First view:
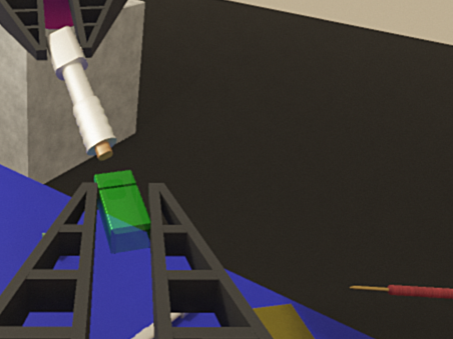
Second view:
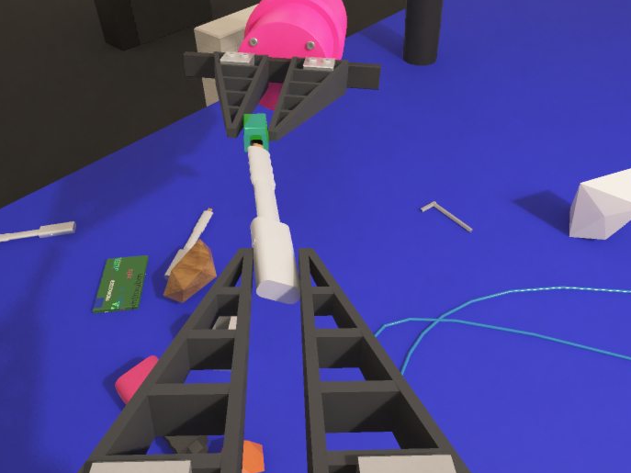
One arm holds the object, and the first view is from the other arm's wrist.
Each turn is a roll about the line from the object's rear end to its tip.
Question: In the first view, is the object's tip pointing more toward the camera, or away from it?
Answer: Toward
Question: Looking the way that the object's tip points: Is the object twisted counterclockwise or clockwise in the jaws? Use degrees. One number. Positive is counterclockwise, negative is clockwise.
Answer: -24
